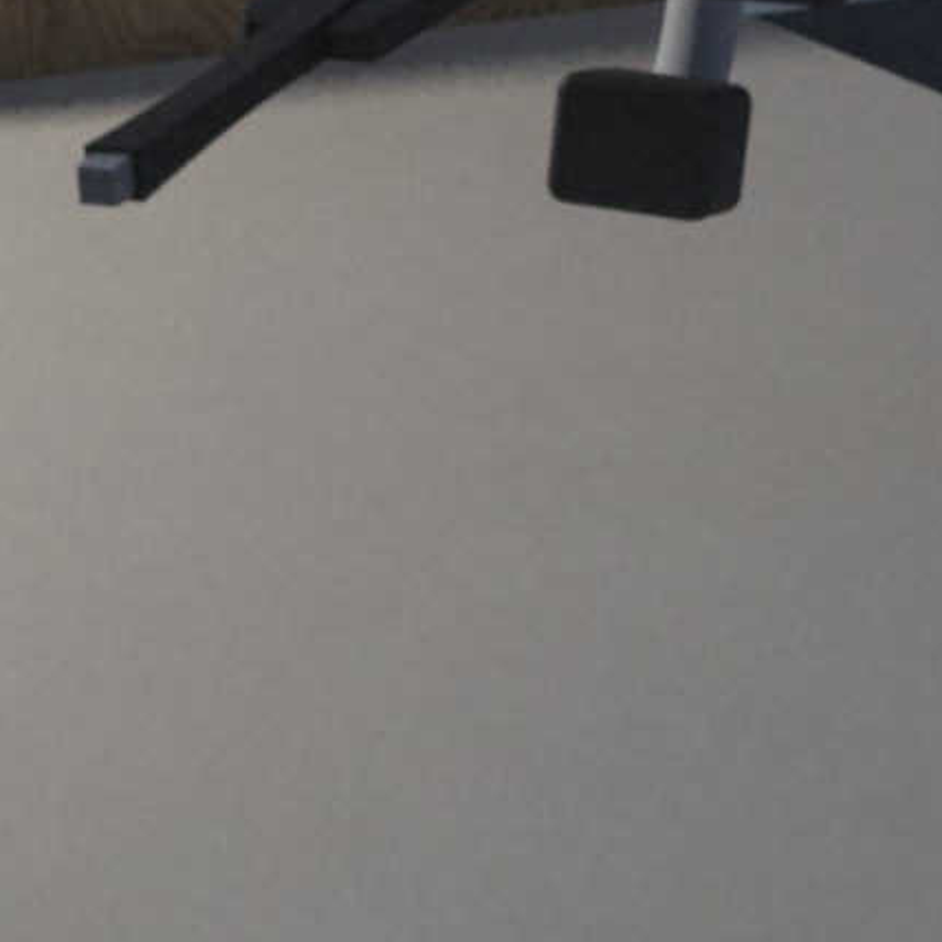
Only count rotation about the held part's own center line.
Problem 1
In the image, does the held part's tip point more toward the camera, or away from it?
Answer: toward
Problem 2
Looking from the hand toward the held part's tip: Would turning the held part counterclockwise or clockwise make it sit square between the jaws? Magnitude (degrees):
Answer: counterclockwise, 2°
